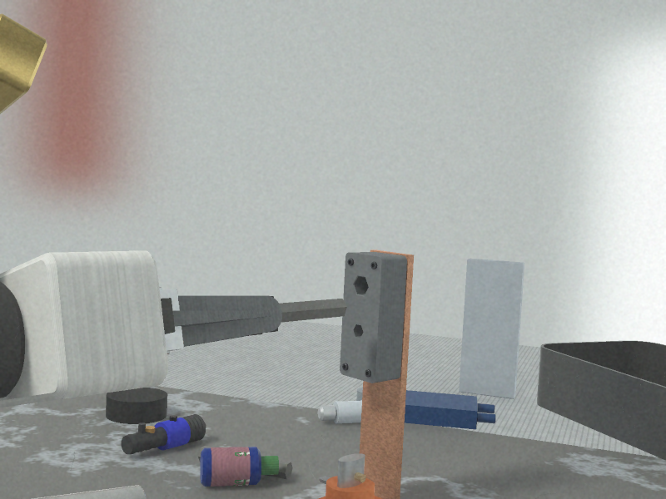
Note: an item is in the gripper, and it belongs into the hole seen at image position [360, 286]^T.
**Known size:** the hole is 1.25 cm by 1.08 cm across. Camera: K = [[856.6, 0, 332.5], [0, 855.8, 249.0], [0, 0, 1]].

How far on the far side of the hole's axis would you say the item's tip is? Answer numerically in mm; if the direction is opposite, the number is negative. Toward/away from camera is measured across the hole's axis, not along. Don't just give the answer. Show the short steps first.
Tip at [339, 307], hole at [360, 286]
Gap along the axis ≈ 24.1 mm
Pushed straight in, it lands at [369, 305]
Its miss has a component of 7.6 px closer to the camera
Scale that way ≈ 1.18 px/mm
Offset = 7.6 / 1.18 = 6.4 mm
=> -6.4
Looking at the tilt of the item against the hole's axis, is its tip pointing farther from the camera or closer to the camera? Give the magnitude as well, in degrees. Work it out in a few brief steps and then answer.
If it were straight, the item would be seen about 47° from end-on
It's seen about 46° from end-on
Its back end leans 47 - 46 = 1° closer to the camera, so its tip points farther from the camera
=> farther, 1°
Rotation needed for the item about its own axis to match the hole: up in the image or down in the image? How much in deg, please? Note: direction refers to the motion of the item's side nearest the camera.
down, 13°
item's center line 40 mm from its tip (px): [286, 312]
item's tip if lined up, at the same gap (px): [330, 287]
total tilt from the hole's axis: 1°
